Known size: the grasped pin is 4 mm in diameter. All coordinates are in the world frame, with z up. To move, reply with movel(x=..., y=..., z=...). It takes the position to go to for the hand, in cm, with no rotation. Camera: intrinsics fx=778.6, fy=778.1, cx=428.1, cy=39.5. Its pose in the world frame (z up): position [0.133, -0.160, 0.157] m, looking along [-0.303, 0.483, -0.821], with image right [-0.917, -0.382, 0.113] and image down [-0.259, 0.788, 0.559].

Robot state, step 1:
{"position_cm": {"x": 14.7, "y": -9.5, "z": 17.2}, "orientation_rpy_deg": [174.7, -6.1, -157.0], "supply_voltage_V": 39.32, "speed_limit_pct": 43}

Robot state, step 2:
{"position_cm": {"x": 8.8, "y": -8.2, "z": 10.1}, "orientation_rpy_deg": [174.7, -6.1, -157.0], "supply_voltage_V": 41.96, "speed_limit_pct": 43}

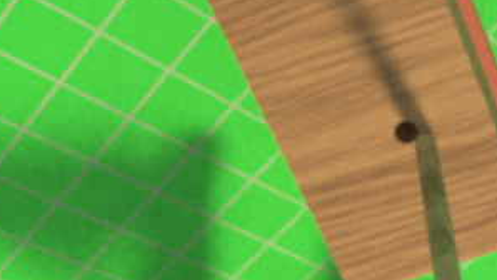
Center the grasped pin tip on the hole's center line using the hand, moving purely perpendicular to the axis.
movel(x=9.2, y=-8.2, z=10.0)

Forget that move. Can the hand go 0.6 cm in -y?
movel(x=8.8, y=-8.8, z=10.1)

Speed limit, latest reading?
43%
